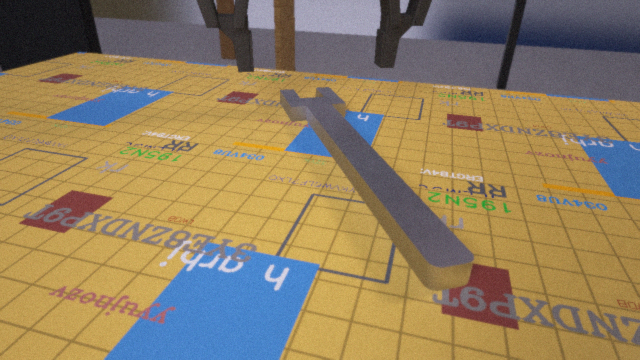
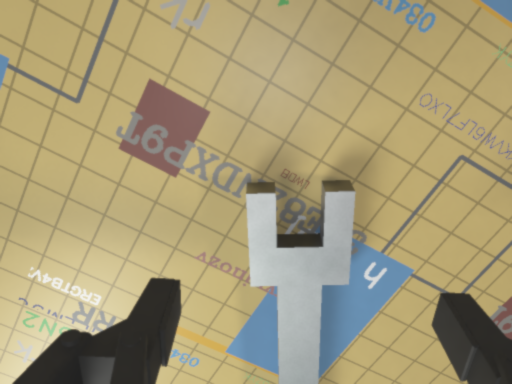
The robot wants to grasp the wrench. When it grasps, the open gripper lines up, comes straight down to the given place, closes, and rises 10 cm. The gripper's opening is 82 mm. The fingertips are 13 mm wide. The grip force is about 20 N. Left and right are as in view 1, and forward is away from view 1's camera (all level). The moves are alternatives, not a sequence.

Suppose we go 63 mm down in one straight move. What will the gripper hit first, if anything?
The table

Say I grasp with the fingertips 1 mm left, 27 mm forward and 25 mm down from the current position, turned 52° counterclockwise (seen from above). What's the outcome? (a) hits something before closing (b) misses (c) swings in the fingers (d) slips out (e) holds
a

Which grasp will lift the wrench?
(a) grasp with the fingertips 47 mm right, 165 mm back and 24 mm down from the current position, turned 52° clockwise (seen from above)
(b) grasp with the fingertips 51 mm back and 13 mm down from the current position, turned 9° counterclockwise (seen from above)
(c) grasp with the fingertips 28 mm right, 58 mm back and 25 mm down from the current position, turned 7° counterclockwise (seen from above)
(c)

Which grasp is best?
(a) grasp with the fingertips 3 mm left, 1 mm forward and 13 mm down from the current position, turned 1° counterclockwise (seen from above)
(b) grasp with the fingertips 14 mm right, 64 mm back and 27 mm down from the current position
(b)

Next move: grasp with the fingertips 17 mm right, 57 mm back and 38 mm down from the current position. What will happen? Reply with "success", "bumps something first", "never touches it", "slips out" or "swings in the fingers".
bumps something first
